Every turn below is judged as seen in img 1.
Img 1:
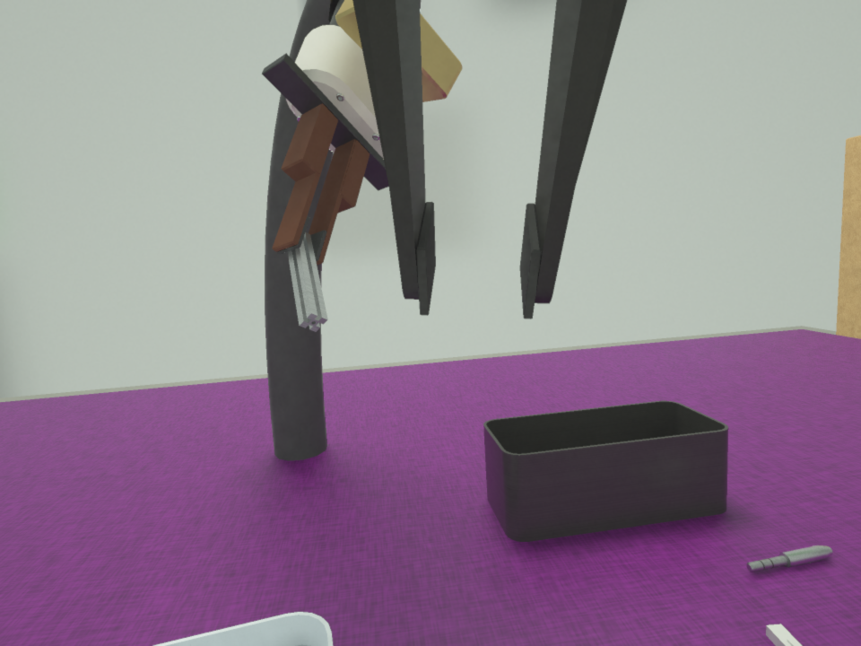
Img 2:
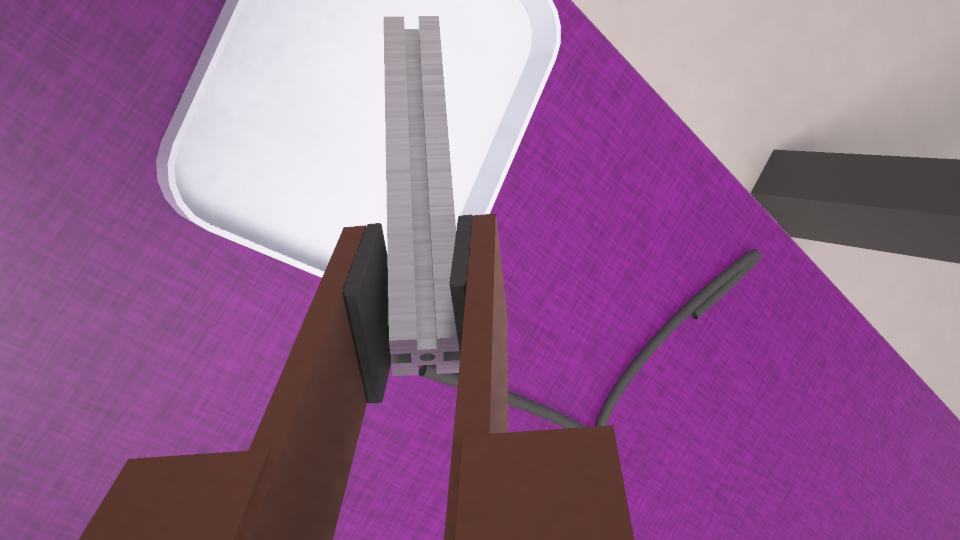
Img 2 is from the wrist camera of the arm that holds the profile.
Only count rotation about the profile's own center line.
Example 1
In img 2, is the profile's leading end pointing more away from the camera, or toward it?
Away
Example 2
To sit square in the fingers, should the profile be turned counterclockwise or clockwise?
Clockwise
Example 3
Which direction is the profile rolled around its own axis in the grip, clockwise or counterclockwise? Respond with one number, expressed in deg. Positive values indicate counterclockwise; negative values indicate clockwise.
9
